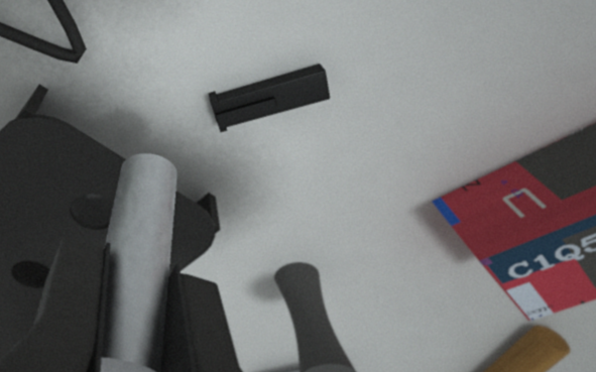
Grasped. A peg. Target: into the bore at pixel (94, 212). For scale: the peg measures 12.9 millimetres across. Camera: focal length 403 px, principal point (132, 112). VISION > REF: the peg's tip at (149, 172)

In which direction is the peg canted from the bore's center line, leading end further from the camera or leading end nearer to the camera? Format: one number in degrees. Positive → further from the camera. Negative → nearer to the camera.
-12
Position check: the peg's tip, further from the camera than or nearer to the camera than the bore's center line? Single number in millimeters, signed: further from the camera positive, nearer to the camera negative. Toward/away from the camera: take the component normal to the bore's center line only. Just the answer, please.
-27
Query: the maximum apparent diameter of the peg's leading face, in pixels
56 px
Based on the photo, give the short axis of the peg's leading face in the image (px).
35 px
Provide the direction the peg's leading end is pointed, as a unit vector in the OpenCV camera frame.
[0.15, -0.68, 0.72]
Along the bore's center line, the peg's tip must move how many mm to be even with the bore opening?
11 mm
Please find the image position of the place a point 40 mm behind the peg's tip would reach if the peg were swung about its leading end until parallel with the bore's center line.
(138, 349)
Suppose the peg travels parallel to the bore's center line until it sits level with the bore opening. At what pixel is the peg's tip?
(150, 143)
